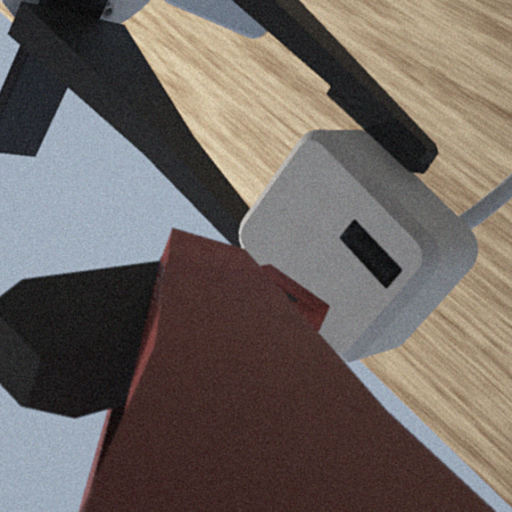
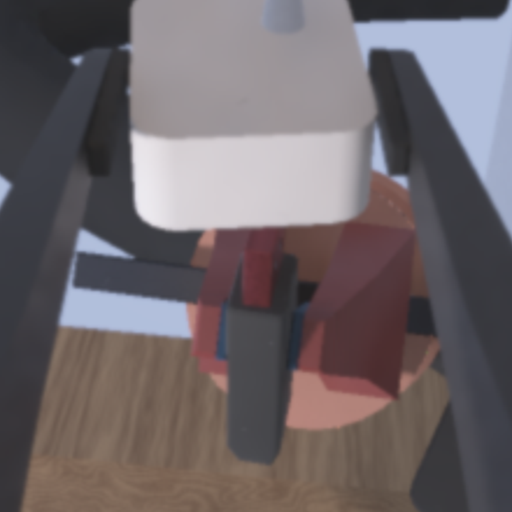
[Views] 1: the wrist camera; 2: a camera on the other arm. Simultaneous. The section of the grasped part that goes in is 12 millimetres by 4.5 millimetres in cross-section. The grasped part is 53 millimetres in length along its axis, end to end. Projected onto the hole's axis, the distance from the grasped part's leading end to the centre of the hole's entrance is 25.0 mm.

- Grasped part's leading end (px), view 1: (294, 296)
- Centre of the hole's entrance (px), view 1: (370, 253)
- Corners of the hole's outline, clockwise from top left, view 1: (354, 218), (403, 269), (386, 289), (338, 237)
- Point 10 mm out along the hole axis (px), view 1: (337, 258)
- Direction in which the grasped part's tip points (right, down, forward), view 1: [0.70, -0.02, 0.71]
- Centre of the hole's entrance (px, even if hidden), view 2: (280, 116)
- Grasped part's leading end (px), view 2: (264, 226)
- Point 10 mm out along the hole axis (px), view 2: (278, 170)
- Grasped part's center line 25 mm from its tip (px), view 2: (262, 335)
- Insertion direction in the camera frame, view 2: [0.01, -0.82, -0.57]
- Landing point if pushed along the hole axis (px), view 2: (267, 98)
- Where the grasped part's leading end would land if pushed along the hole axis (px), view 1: (383, 278)
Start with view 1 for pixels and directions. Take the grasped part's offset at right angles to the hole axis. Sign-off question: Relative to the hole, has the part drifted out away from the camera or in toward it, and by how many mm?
In toward the camera, 1.4 mm
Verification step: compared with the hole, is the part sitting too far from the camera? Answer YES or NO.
NO
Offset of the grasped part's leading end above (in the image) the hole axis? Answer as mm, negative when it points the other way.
-4.5
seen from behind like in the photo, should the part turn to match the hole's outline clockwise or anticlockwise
clockwise
